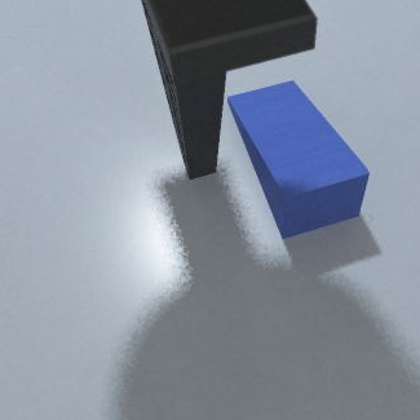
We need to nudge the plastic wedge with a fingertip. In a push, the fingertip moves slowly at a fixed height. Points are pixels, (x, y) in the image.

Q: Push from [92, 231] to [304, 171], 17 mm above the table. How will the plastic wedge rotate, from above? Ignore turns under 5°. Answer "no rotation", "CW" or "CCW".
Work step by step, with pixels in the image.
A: In the image, it goes mostly right.
The center of mass is at [297, 157]. Projected to the push's height, it's at [298, 137].
The push's line passes below the center of mass.
Pushing right, below the center of mass, turns it counterclockwise.
Answer: CCW
